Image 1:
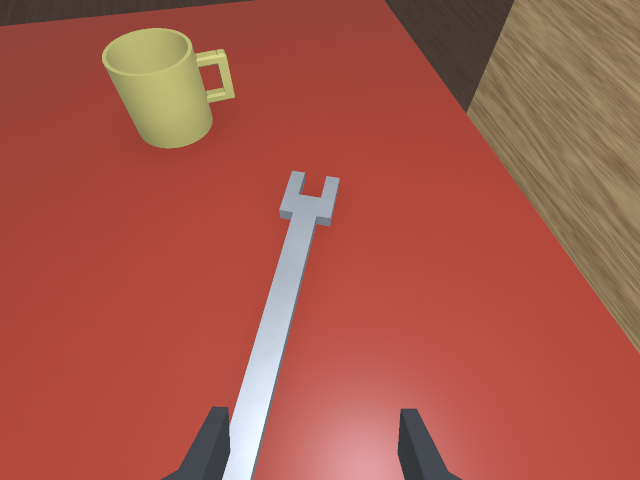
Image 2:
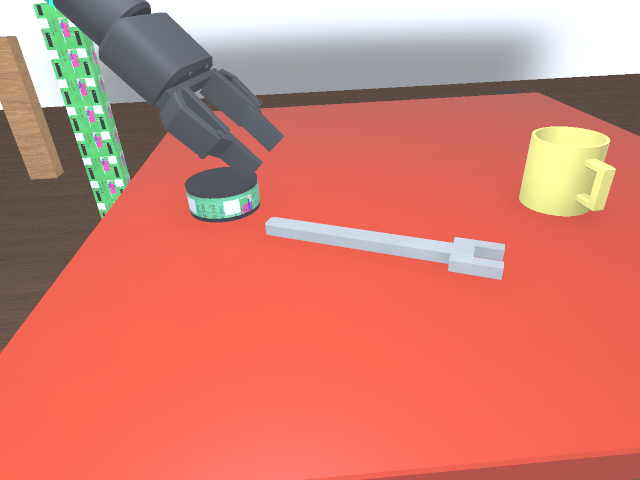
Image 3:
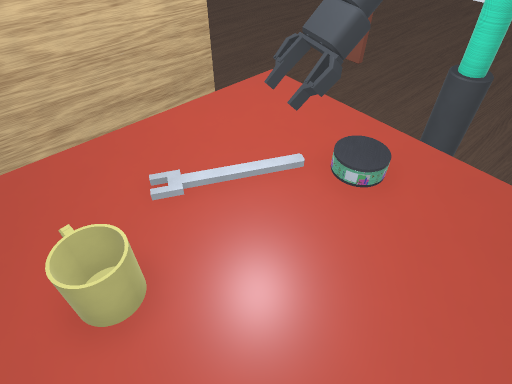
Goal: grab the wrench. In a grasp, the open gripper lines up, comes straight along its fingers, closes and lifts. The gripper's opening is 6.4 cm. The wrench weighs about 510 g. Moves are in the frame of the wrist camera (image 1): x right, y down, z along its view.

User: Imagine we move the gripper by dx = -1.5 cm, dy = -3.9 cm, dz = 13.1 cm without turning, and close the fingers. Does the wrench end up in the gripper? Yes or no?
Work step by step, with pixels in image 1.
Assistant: Open fingertips: [253, 283] and [339, 284]
Their height above the table: 1.2 cm
Way in: clear.
The fingers overlap it by 0.9 cm from their tips.
Width at the pads: 2.1 cm
Once gripped, the pads press on it about 10° from head-on.
Weight: about 510 g
Center of mass: [287, 283]
The pads can hold that.
Answer: Yes

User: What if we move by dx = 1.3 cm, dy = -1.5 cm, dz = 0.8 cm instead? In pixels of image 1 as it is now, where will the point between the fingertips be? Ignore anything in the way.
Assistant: [347, 382]

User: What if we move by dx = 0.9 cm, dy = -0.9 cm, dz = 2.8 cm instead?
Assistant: [335, 378]
